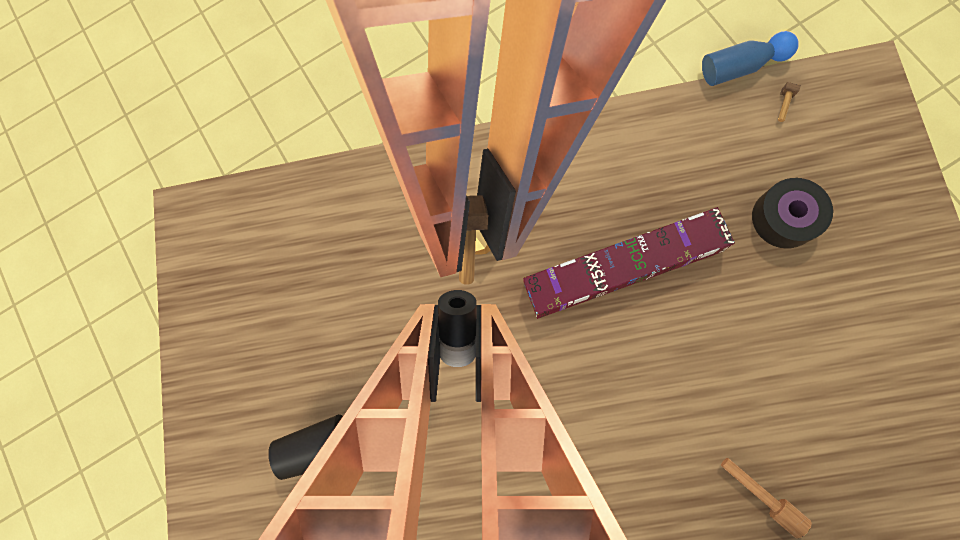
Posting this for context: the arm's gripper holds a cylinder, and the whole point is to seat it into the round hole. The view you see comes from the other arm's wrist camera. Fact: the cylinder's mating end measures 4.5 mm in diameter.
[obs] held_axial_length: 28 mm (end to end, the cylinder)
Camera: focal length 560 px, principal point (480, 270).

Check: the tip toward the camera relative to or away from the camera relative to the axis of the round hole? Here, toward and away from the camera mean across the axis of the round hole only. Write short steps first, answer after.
Tip at (466, 280), round hole at (457, 302)
Gap along the axis ≈ 5.9 mm
Pushed straight in, it lands at (466, 295)
Its miss has a component of 6.6 px away from the camera
Scale that way ≈ 2.11 px/mm
Offset = 6.6 / 2.11 = 3.1 mm
Answer: Away
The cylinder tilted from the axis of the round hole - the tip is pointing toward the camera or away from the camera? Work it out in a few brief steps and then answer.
If it were straight, the cylinder would be seen about 52° from end-on
It's seen about 48° from end-on
Its tail end leans 52 - 48 = 4° toward the camera, so its tip points away from the camera
Answer: Away
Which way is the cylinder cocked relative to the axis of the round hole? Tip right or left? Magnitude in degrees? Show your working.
Tip at (466, 280)
20 mm back along its center line: (468, 227)
If it were straight, that would be at (466, 224)
The difference has a component of 1.6 px right
At about 3.58 px/mm, that's 1.6 / 3.58 = 0.4 mm
Its tail end leans asin(0.4 / 20) = 1° that way, so its tip points left
Answer: 1° left
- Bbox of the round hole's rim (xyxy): [449, 297, 465, 307]
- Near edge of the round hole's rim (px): (457, 307)
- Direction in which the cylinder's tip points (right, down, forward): [-0.04, 0.75, 0.66]
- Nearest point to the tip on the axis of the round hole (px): (457, 287)
